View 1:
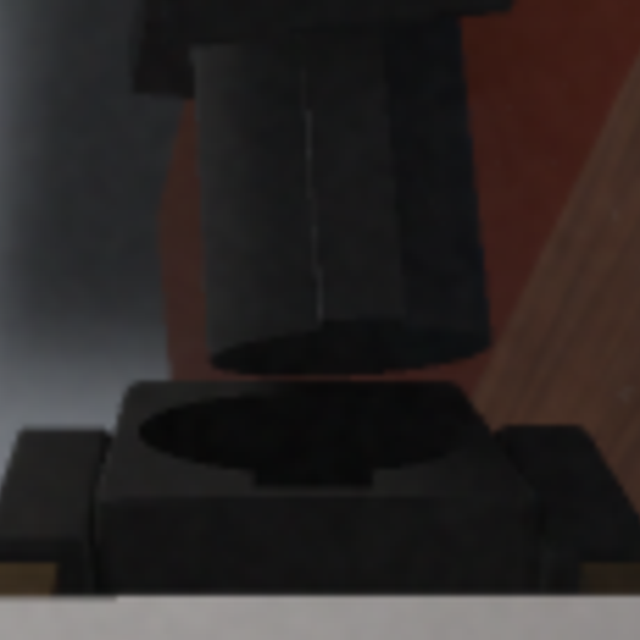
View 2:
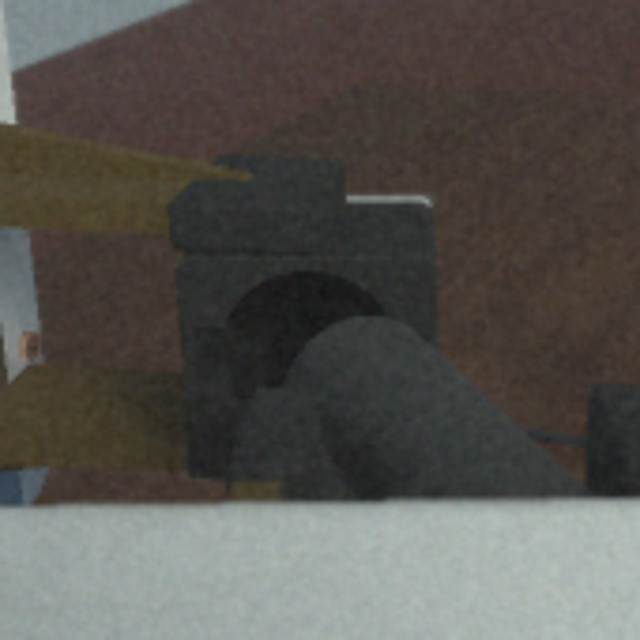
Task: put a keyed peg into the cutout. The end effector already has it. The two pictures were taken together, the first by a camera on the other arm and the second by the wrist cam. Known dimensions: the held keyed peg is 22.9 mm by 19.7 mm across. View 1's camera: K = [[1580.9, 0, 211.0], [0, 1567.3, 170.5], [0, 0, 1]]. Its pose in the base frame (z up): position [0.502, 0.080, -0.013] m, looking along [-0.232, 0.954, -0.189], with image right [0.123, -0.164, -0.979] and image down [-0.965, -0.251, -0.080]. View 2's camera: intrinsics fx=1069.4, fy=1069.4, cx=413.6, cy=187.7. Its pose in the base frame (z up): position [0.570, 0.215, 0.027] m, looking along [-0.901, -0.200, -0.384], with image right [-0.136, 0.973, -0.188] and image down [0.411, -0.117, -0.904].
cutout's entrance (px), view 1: [303, 429]
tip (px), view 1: [349, 354]
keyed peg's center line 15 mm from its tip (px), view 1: [334, 150]
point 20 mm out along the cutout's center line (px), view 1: [303, 128]
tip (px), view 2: [360, 393]
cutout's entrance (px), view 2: [309, 353]
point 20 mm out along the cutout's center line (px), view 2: [294, 437]
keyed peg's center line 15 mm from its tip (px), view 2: [407, 448]
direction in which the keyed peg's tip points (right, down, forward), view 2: [-0.38, -0.23, 0.90]
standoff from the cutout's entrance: 4 mm
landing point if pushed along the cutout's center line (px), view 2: [361, 378]
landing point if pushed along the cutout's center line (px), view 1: [349, 407]
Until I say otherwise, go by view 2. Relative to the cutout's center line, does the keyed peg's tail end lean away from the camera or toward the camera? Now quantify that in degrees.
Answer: toward, 6°
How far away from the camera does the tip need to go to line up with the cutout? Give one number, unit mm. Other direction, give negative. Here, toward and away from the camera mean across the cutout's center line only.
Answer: -3
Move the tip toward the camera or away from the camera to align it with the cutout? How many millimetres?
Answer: toward, 3 mm
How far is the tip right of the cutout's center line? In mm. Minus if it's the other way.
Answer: 7
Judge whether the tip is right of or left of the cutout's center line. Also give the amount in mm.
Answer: right, 7 mm
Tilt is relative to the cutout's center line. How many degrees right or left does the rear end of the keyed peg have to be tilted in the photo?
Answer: 21° left.
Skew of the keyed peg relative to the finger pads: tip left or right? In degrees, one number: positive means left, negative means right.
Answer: 21
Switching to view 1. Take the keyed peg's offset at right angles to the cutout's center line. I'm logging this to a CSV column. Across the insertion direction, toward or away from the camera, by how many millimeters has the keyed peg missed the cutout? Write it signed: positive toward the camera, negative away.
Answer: -7
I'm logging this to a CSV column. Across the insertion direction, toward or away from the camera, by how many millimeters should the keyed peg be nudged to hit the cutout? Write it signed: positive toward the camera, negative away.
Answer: 7
